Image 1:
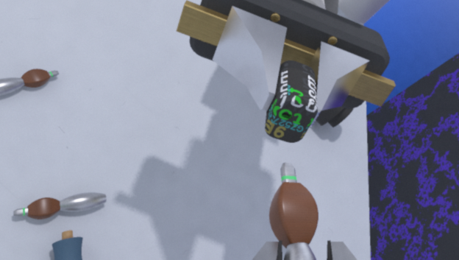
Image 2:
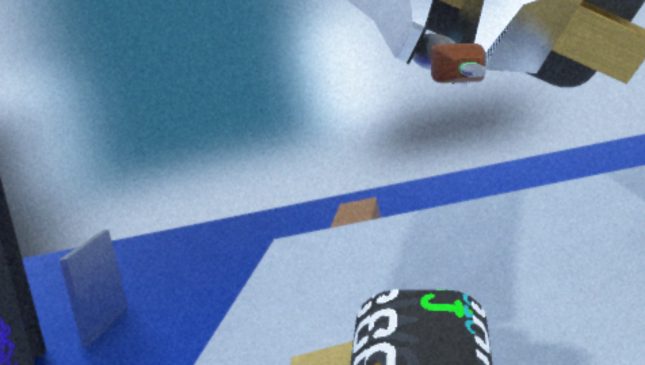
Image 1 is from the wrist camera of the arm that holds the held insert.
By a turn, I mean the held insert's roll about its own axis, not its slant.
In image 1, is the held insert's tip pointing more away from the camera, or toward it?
Away

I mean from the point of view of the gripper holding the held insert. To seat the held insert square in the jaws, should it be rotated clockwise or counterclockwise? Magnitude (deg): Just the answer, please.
Counterclockwise, 24 degrees

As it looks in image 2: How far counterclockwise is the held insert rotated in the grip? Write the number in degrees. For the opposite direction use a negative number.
24
